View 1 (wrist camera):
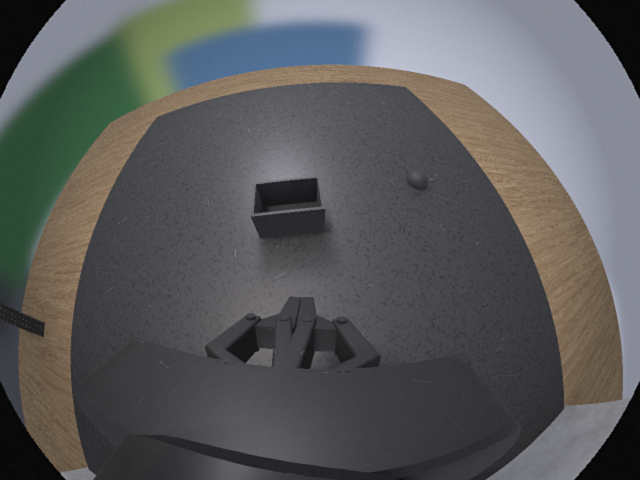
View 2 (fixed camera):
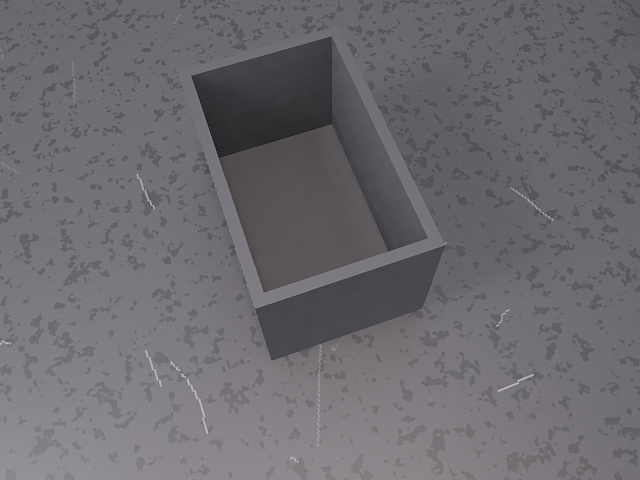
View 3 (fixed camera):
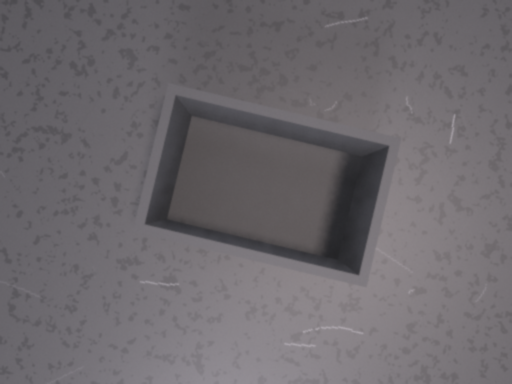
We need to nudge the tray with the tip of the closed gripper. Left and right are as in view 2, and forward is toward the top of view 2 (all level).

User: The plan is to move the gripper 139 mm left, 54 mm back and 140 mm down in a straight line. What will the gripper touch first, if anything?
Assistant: The tray
